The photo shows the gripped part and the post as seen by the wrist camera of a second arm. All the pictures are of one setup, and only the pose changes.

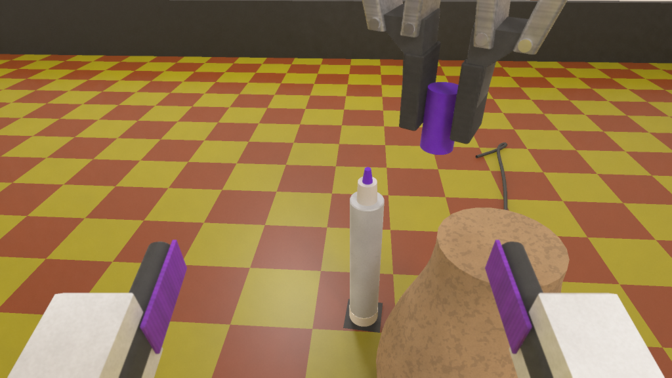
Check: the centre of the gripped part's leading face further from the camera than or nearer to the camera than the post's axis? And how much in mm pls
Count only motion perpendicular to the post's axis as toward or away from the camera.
nearer, 8.5 mm
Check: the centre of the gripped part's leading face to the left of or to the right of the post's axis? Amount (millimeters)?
right, 32.7 mm
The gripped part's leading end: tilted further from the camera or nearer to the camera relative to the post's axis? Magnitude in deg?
nearer, 4°

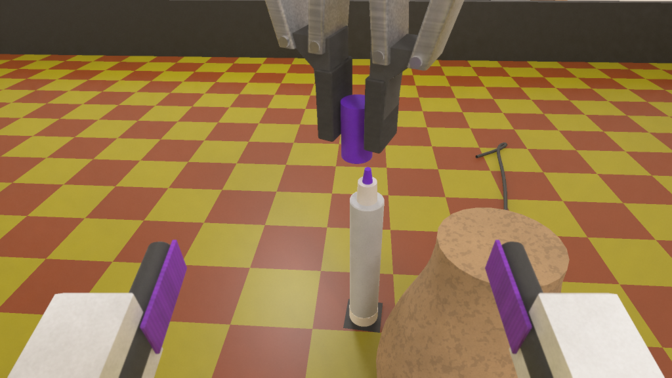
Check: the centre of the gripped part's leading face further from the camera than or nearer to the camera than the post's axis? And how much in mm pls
nearer, 7.9 mm
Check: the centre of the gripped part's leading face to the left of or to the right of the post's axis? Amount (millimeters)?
left, 5.8 mm
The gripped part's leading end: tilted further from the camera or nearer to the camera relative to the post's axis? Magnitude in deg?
0°

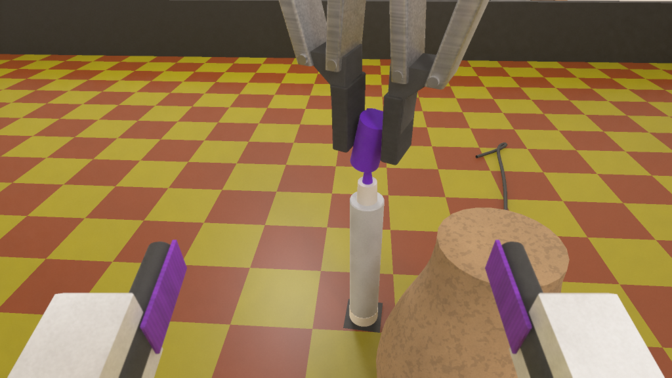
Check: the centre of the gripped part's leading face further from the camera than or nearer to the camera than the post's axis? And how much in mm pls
further, 1.1 mm
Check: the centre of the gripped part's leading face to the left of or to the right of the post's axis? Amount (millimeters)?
left, 1.9 mm
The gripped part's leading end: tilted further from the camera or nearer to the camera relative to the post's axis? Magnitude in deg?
further, 10°

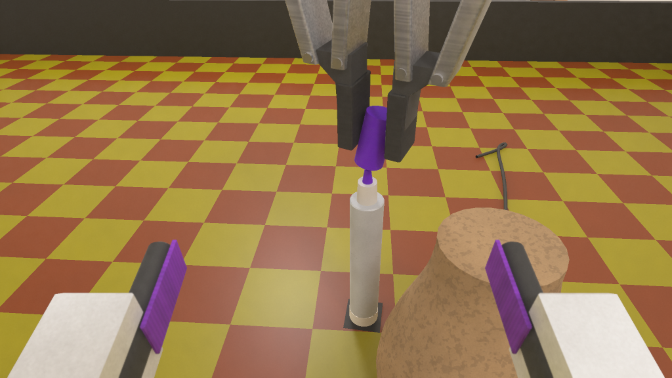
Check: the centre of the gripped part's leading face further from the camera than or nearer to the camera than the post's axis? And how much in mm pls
further, 0.6 mm
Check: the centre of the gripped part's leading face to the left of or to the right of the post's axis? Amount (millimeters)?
right, 0.3 mm
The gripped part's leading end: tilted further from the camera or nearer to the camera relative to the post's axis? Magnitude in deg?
nearer, 2°

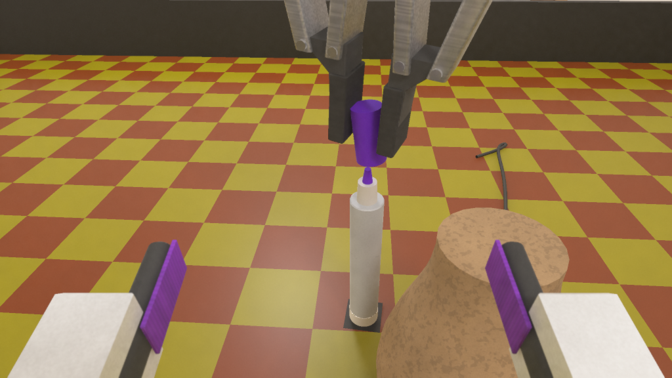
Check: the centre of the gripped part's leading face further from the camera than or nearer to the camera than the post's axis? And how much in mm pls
nearer, 4.2 mm
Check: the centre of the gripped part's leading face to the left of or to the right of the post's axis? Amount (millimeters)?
right, 1.8 mm
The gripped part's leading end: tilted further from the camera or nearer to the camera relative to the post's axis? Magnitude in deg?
nearer, 2°

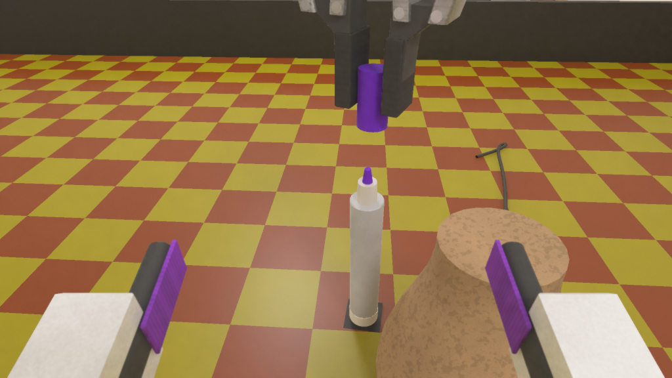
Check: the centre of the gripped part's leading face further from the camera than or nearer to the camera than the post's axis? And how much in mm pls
further, 2.8 mm
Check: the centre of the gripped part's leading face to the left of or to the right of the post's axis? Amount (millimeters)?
right, 1.4 mm
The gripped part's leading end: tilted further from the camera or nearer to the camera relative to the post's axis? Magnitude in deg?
nearer, 5°

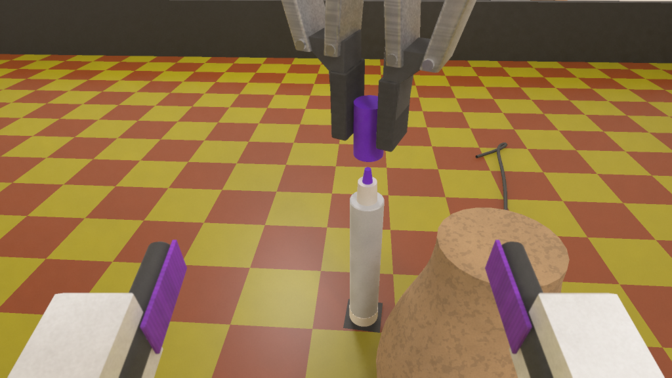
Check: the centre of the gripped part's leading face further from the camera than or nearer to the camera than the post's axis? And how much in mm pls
0.0 mm
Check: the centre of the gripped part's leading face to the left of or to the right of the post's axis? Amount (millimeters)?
0.0 mm
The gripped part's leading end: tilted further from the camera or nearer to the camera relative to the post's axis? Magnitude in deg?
0°

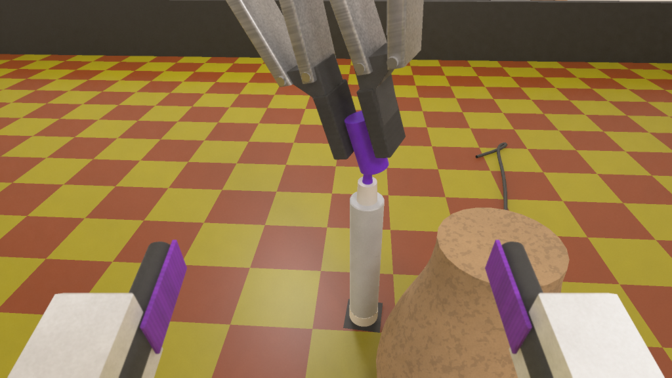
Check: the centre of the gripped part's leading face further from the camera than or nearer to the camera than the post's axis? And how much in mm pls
nearer, 2.1 mm
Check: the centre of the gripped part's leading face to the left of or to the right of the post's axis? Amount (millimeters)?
right, 3.5 mm
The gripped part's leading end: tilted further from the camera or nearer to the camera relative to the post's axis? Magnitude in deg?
nearer, 6°
